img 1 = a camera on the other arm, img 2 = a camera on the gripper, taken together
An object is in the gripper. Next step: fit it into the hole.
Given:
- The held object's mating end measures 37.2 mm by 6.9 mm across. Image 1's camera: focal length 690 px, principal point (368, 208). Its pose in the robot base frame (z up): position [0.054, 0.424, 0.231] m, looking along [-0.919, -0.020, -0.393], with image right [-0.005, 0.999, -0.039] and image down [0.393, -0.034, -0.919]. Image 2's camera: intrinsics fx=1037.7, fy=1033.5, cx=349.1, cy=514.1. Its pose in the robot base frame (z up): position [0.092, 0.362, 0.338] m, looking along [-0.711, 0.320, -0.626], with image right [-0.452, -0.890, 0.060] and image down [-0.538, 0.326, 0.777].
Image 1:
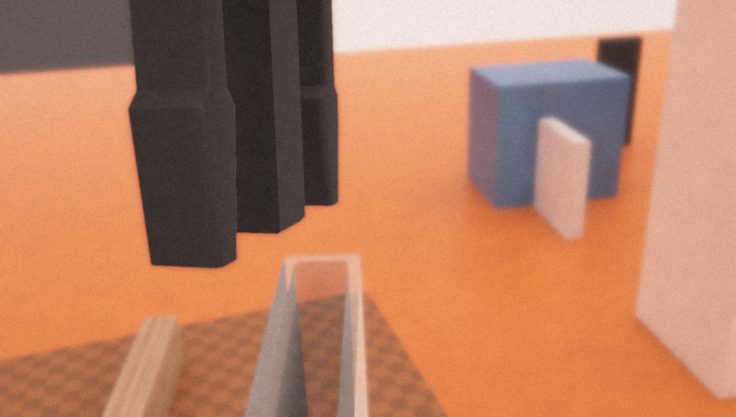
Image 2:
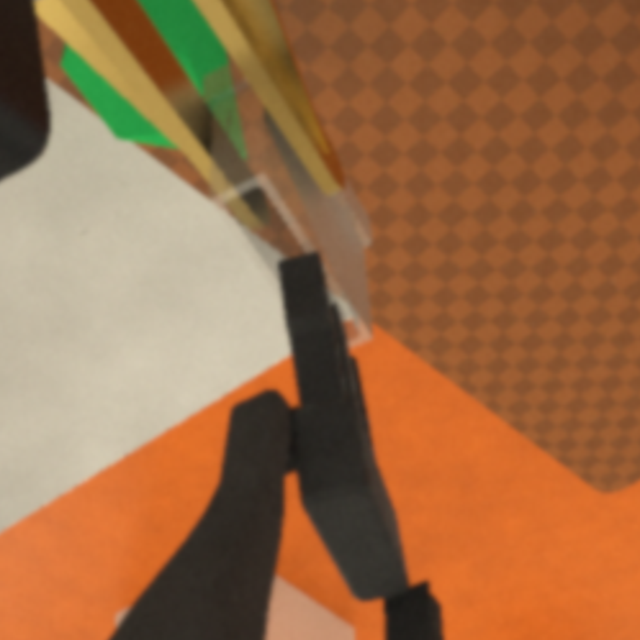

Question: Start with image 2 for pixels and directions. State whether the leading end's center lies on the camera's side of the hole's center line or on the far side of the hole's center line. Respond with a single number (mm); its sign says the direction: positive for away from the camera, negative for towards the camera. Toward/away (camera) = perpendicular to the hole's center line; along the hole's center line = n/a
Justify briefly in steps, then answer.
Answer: Image 2: leading end at (321, 318), hole at (296, 273)
Image 1: leading end at (263, 227), hole at (310, 339)
Let g be the gap along the axis, d the offset away from image 2's camera, and s the offset to the right in image 2
s ≈ 3.9 mm
In image 2 it looks 7.5 mm out along the axis: 0.61 g + 0.79 d - 0.01 s = 7.5
In image 1 it looks 12.2 mm out along the axis: 0.83 g + 0.46 d + 0.31 s = 12.2
Solving: g = 13.9 mm, d = -1.2 mm
Final answer: -1.2
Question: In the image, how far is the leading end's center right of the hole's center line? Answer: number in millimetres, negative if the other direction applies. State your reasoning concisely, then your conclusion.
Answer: Leading end at (321, 318), hole at (296, 273)
Gap along the axis ≈ 13.9 mm
Pushed straight in, it lands at (318, 267)
Its miss has a component of 21.8 px right
Scale that way ≈ 5.58 px/mm
Offset = 21.8 / 5.58 = 3.9 mm
Final answer: 3.9
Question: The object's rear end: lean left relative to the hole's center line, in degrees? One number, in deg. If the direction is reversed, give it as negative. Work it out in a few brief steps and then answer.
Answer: Leading end at (321, 318)
30 mm back along its center line: (347, 469)
If it were straight, that would be at (328, 446)
The difference has a component of 18.2 px right
At about 6.47 px/mm, that's 18.2 / 6.47 = 2.8 mm
Its rear end leans asin(2.8 / 30) = 5° that way, so its leading end points left
Final answer: -5
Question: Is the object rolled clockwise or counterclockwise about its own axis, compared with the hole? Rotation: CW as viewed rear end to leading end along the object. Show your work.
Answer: Across its leading end, its midline runs from (301, 322) to (340, 313)
Matched to the hole, that would run from (303, 325) to (339, 310)
So it's rolled about 14° clockwise
Final answer: clockwise
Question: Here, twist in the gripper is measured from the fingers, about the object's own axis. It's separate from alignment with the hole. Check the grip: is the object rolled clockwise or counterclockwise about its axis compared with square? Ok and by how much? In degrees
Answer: clockwise, 17°
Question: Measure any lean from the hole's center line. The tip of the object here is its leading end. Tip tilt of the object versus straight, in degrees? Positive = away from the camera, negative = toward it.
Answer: -13°
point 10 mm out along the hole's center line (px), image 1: (303, 261)
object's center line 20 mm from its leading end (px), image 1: (253, 34)
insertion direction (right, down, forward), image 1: [0.04, 0.91, 0.40]
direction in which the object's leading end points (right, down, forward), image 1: [0.03, 0.98, 0.18]
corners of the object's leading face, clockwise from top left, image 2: (276, 261), (318, 250), (359, 366), (323, 375)
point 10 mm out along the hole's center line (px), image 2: (297, 309)
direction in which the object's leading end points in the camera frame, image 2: [-0.15, -0.88, 0.45]
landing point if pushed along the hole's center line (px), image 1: (275, 336)
